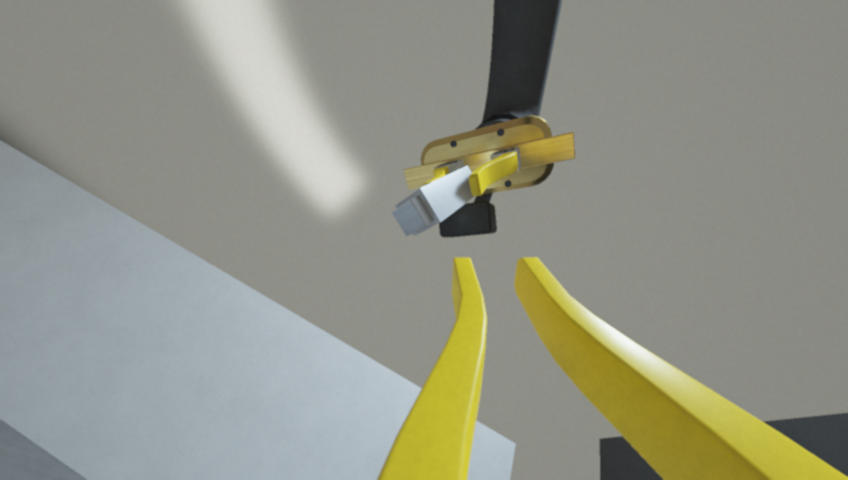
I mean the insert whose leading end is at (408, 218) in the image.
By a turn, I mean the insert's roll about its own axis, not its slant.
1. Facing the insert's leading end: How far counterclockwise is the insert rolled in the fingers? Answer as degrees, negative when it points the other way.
21
